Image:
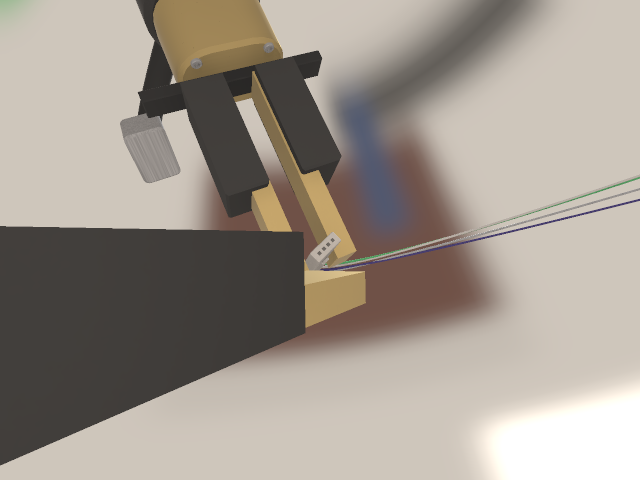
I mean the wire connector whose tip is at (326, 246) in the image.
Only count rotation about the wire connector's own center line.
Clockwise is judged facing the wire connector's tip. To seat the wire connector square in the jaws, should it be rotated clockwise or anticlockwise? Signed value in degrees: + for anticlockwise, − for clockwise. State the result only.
-22.0
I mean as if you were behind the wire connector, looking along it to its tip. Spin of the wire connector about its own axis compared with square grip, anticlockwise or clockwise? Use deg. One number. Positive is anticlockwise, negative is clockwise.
-22.0
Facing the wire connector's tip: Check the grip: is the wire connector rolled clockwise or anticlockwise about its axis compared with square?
Anticlockwise
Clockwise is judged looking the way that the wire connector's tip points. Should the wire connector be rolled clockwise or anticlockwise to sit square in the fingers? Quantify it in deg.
22.0° anticlockwise
